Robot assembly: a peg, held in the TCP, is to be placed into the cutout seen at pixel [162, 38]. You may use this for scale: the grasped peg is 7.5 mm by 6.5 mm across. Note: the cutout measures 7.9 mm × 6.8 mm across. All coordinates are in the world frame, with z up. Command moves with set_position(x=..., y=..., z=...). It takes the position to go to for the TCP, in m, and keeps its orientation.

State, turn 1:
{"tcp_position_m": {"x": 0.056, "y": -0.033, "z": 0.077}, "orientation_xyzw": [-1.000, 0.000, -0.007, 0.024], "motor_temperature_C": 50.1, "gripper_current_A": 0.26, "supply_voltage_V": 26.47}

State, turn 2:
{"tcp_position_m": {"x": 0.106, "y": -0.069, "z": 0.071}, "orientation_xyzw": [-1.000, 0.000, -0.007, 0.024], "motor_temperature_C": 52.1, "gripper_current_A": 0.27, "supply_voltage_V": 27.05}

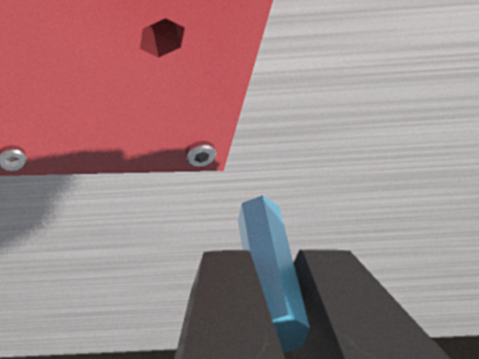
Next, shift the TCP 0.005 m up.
set_position(x=0.106, y=-0.069, z=0.076)

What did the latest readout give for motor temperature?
52.1 C

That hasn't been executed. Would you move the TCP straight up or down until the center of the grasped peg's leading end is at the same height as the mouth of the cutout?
set_position(x=0.106, y=-0.069, z=0.056)

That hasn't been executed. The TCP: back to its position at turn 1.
set_position(x=0.056, y=-0.033, z=0.077)
